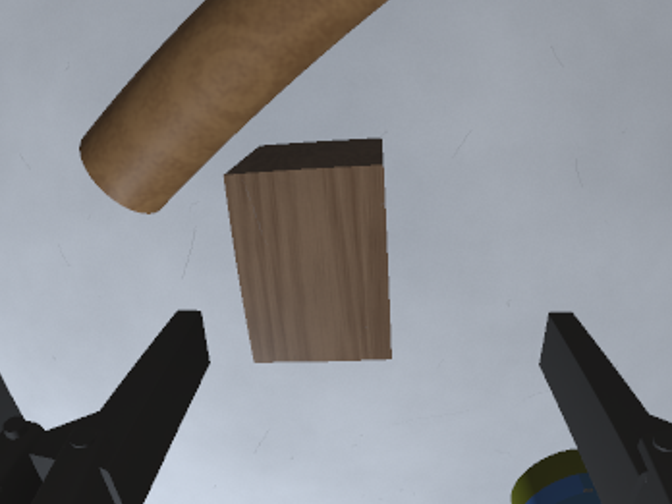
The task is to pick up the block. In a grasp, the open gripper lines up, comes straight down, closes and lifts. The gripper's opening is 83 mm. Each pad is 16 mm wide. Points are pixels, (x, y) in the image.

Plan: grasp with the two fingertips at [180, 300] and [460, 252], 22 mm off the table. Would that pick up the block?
Yes
